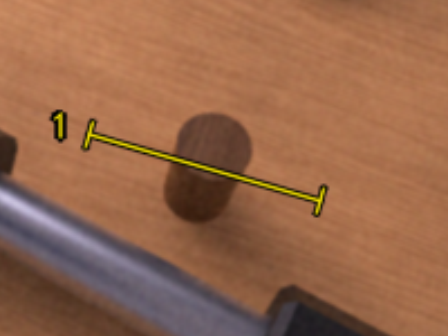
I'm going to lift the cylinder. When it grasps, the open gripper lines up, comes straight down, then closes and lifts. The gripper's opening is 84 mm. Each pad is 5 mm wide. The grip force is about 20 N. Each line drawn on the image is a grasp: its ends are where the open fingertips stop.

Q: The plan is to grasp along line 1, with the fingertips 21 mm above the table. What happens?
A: It's held firmly, and lifts cleanly.
